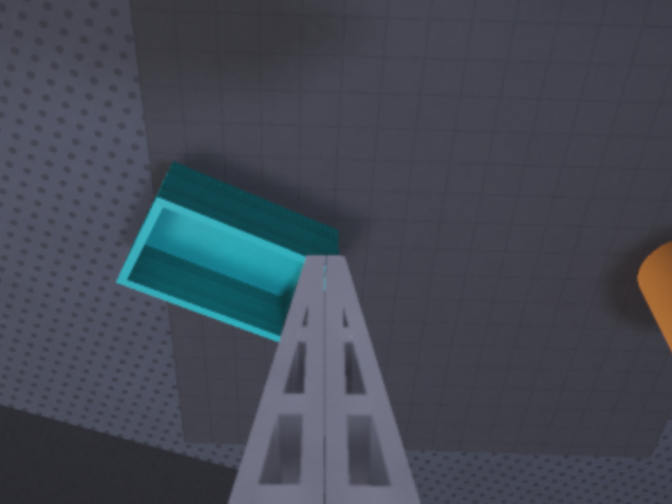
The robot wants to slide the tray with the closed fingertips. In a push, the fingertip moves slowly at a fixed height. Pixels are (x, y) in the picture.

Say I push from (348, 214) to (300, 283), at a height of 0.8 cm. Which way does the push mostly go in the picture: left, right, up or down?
down

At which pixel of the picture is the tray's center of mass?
(232, 250)

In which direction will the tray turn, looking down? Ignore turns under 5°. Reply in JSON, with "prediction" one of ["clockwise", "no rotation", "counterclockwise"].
{"prediction": "clockwise"}
